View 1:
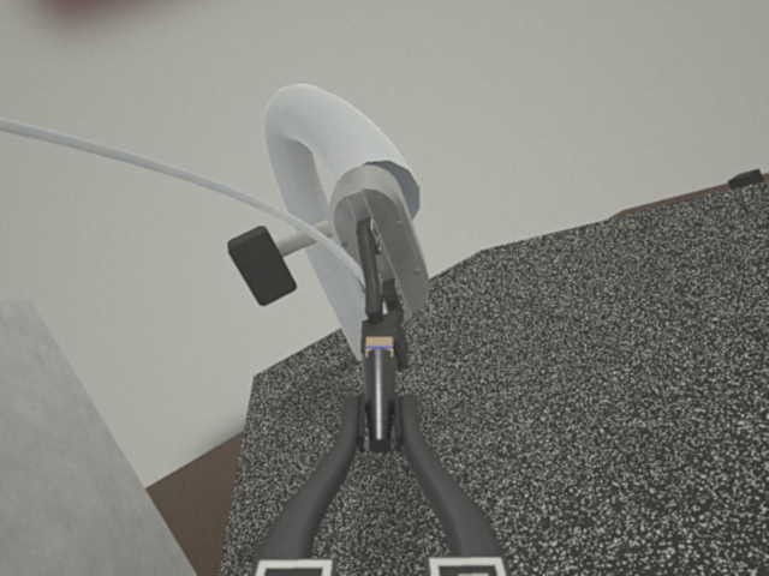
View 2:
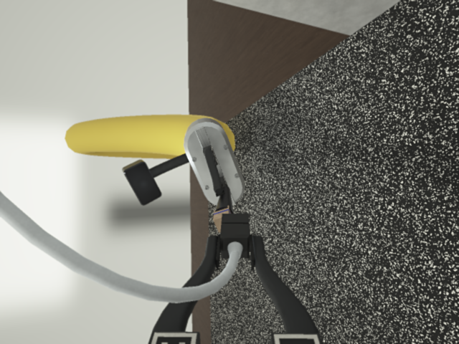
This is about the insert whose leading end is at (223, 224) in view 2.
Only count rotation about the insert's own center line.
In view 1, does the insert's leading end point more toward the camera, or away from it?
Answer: away
